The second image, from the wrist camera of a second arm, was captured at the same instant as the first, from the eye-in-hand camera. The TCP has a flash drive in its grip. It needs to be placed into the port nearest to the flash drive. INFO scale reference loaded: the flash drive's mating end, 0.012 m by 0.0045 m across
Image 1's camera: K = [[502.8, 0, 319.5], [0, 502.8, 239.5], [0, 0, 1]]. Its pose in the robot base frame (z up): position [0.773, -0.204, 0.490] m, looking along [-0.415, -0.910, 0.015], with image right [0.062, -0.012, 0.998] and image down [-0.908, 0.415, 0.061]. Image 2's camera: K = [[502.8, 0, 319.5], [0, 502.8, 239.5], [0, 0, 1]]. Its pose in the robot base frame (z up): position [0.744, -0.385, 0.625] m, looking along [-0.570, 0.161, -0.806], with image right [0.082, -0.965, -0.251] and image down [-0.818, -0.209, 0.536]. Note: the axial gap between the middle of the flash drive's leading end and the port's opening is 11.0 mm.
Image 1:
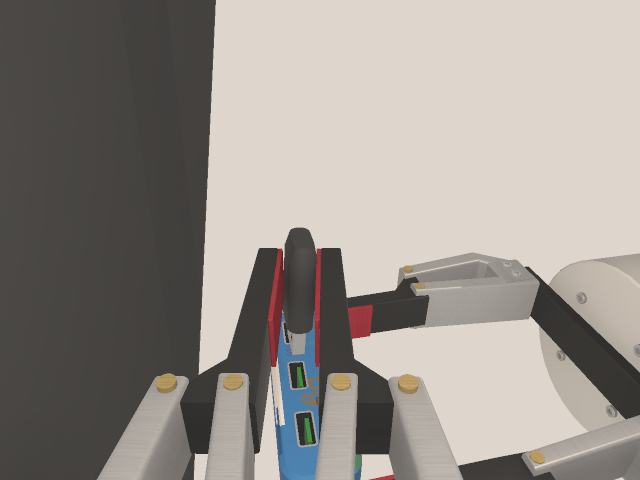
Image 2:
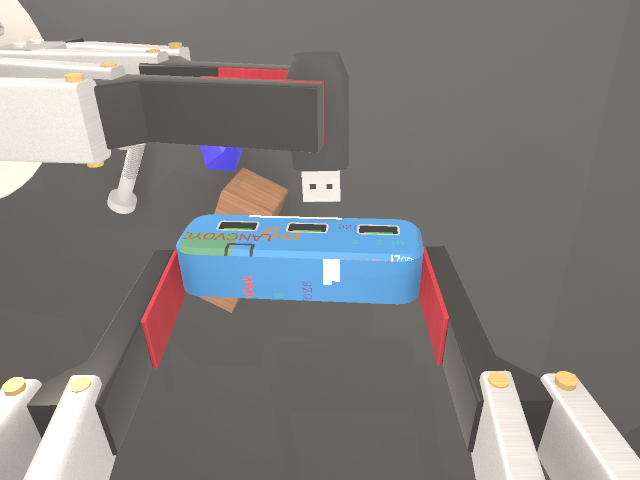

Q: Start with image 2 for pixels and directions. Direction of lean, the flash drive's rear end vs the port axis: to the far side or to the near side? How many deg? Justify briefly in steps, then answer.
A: Leading end at [321, 198]
30 mm back along its center line: [318, 108]
If it were straight, that would be at [320, 107]
The difference has a component of 1.5 px to the near side
At about 0.97 px/mm, that's 1.5 / 0.97 = 1.5 mm
Its rear end leans asin(1.5 / 30) = 3° that way, so its leading end points to the far side
=> 3° to the near side
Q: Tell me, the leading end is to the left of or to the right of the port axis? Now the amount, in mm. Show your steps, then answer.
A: Leading end at [321, 198], port at [307, 227]
Gap along the axis ≈ 11.0 mm
Pushed straight in, it lands at [322, 228]
Its miss has a component of 14.9 px right
Scale that way ≈ 2.97 px/mm
Offset = 14.9 / 2.97 = 5.0 mm
=> 5.0 mm right
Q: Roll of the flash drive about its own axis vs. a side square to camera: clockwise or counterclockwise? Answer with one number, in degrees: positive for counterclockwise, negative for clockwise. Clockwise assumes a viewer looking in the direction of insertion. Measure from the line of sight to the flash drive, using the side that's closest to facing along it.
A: -2
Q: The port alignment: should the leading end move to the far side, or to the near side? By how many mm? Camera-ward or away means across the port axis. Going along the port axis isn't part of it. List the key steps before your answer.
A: Image 2: leading end at [321, 198], port at [307, 227]
Image 1: leading end at [295, 343], port at [297, 375]
Let g be the gap along the axis, d the offset away from image 2's camera, and s the offset to the right in image 2
s ≈ 5.0 mm
In image 2 it looks 9.3 mm out along the axis: 0.87 g + 0.49 d - 0.01 s = 9.3
In image 1 it looks -0.5 mm across the axis (right is positive): -0.98 d - 0.21 s = -0.5
Solving: g = 11.1 mm, d = -0.6 mm
=> 0.6 mm to the far side
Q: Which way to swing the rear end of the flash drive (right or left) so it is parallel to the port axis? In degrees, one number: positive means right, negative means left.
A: 1
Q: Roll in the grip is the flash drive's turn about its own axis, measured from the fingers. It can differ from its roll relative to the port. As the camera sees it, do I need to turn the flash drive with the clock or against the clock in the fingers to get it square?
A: with
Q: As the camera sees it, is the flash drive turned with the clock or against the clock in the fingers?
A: against
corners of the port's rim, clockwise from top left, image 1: [288, 363], [302, 361], [306, 387], [292, 388]
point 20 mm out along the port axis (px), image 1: [297, 333]
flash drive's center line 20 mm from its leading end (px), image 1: [298, 300]
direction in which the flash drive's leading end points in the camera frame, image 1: [-0.07, 0.85, 0.52]
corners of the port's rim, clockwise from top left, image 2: [289, 223], [326, 224], [325, 232], [287, 231]
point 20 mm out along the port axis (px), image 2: [305, 172]
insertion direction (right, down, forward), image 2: [0.02, 0.86, 0.51]
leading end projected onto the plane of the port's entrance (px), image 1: [296, 365]
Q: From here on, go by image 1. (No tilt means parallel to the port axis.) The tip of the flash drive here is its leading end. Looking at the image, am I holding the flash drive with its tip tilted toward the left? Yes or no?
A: Yes
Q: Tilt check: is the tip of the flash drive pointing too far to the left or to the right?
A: left
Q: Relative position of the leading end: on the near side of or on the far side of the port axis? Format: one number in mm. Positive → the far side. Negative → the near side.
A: 5.0
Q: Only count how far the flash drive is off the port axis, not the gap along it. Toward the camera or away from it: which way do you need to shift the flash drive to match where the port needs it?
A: Toward
